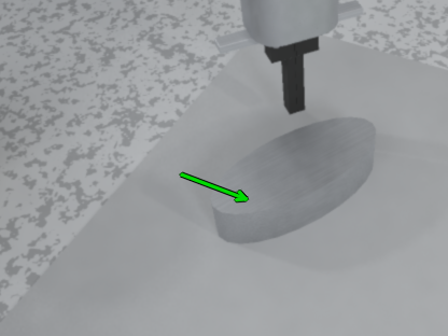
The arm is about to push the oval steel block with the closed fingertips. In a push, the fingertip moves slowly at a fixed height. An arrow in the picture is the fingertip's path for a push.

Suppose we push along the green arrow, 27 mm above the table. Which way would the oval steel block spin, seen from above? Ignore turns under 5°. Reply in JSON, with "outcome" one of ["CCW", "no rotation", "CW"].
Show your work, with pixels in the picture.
The push goes from (181, 174) to (245, 198).
In the picture, it goes mostly right.
The center of mass is at (297, 177). Projected to the push's height, it's at (297, 166).
The push's line passes below the center of mass.
Pushing right, below the center of mass, turns it counterclockwise.
Answer: {"outcome": "CCW"}
